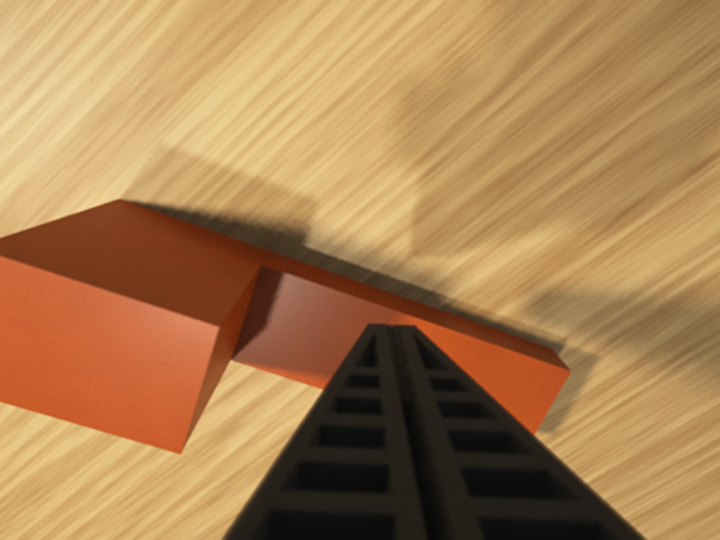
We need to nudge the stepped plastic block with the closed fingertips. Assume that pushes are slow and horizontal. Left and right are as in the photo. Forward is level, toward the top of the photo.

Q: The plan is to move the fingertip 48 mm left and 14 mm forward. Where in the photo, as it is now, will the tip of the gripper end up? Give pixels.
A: (184, 293)

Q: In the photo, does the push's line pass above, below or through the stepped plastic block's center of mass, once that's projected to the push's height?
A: Above it

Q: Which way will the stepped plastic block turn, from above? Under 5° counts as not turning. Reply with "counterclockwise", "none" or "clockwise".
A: counterclockwise
